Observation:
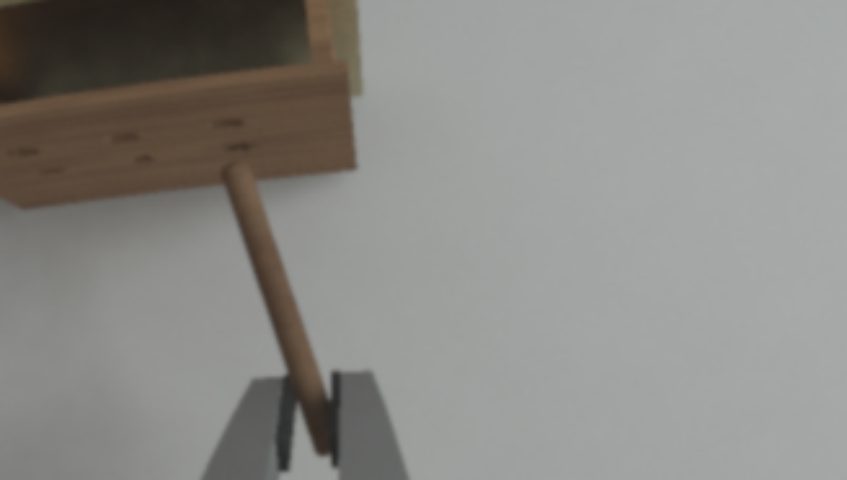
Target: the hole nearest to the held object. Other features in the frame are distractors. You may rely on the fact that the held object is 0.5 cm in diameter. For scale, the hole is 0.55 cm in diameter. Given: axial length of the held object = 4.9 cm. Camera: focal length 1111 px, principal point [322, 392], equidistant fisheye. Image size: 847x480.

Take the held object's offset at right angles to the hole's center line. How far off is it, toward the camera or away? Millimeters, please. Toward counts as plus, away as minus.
-4.1 mm

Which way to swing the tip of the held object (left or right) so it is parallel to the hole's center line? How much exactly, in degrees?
Right, 13°

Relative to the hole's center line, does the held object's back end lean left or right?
Right

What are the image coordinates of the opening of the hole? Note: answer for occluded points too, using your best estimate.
[227, 124]

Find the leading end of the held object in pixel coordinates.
[233, 164]

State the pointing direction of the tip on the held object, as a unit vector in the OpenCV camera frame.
[-0.32, -0.95, 0.02]

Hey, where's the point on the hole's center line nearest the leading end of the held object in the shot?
[230, 159]

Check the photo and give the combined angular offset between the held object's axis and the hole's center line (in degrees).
13°
